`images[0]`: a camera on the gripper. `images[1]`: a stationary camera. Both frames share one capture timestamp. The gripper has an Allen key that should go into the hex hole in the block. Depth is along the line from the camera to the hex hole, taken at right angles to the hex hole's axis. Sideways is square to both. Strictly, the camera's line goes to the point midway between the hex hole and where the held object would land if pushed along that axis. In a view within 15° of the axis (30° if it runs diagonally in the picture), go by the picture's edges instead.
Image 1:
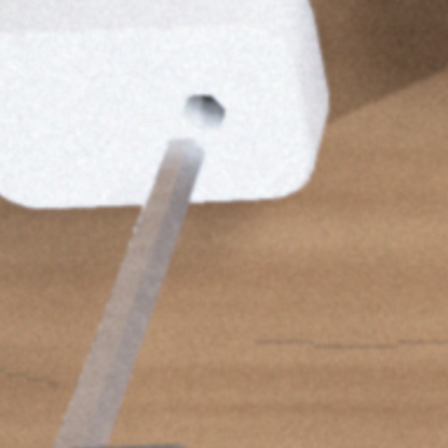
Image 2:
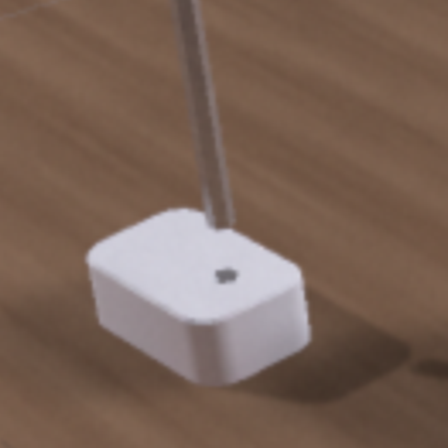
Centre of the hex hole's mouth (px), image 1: (204, 111)
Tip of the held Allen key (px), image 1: (185, 151)
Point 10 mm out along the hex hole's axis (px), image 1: (178, 183)
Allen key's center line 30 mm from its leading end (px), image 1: (92, 411)
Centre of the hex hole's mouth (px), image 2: (224, 276)
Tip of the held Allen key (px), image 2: (221, 225)
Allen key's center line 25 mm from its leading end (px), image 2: (190, 37)
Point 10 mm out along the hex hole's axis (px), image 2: (212, 204)
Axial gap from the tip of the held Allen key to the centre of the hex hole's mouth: 6.8 mm
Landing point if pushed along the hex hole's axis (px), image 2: (229, 273)
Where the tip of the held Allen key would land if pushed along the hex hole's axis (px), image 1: (202, 104)
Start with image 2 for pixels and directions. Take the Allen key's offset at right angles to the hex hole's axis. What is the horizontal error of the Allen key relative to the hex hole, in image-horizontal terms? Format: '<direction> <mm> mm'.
right 0.7 mm
